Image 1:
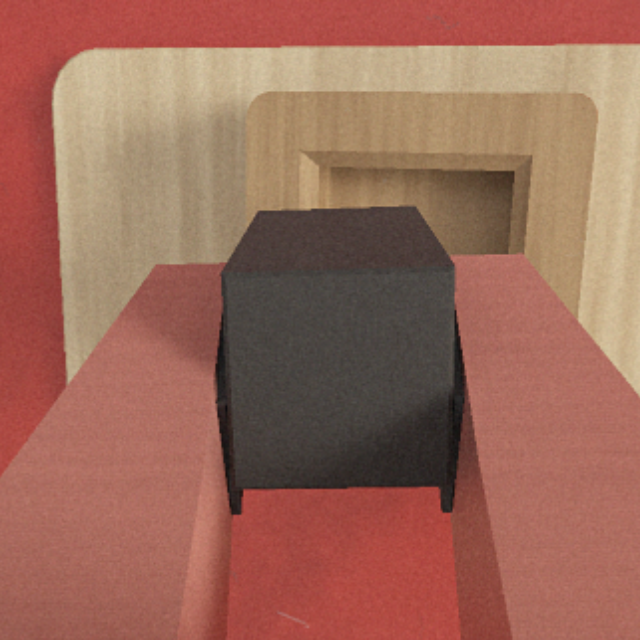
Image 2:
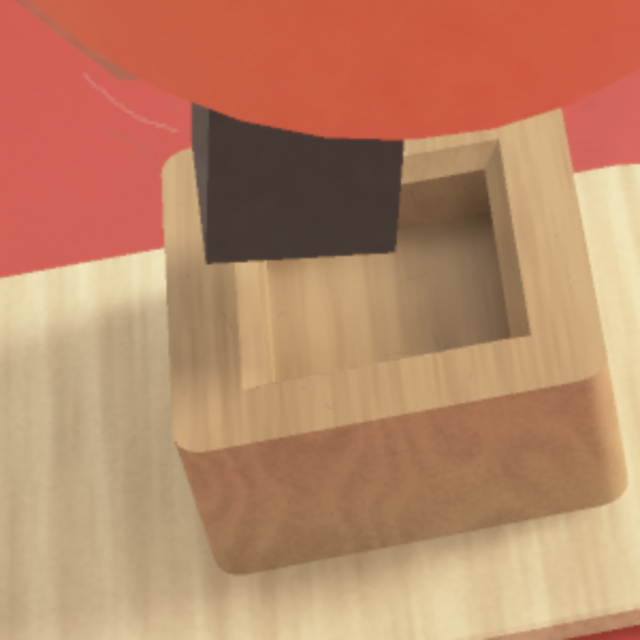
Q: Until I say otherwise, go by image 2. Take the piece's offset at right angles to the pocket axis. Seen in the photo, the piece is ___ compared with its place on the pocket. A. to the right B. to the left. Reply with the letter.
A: B
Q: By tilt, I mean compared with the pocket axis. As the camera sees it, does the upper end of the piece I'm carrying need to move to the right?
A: No
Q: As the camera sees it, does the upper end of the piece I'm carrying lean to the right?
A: Yes
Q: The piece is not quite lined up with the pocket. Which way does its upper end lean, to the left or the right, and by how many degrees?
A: To the right, 12°
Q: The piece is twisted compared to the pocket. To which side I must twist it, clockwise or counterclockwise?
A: Clockwise
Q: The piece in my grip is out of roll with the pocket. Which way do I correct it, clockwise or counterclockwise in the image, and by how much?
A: Clockwise, by 2°.
